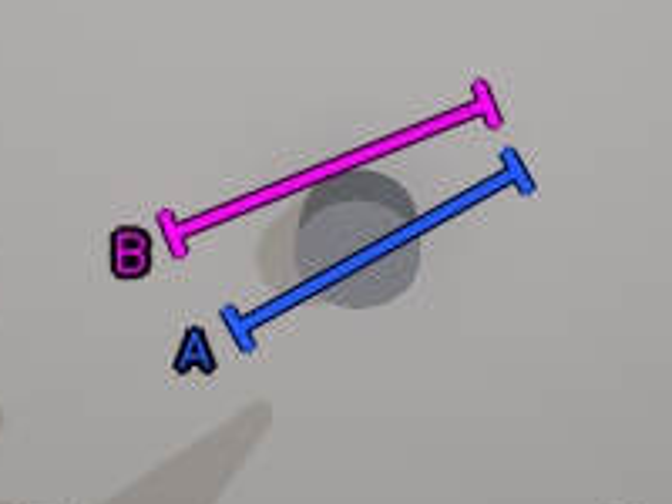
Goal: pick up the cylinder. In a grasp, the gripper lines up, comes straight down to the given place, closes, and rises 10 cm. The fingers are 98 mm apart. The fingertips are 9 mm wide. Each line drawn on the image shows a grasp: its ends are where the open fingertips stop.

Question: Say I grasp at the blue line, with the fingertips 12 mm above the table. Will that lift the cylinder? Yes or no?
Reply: Yes
